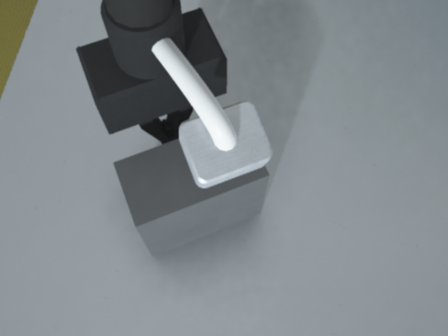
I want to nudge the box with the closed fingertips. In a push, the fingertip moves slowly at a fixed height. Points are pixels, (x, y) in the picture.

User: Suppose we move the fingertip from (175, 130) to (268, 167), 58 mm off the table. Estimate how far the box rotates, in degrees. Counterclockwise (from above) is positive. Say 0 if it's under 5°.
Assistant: -32
